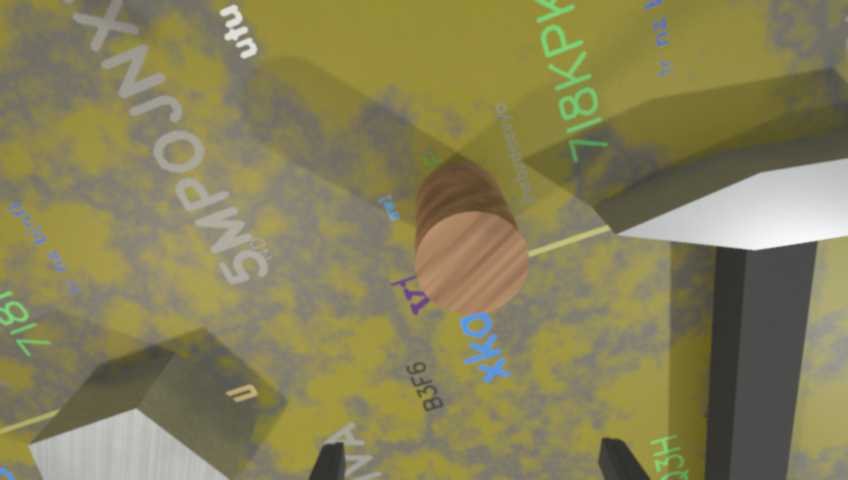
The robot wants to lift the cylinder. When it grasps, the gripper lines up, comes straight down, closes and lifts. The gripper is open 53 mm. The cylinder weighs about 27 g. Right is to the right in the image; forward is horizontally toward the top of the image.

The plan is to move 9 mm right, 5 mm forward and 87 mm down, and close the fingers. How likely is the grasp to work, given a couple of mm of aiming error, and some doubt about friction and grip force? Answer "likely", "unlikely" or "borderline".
borderline
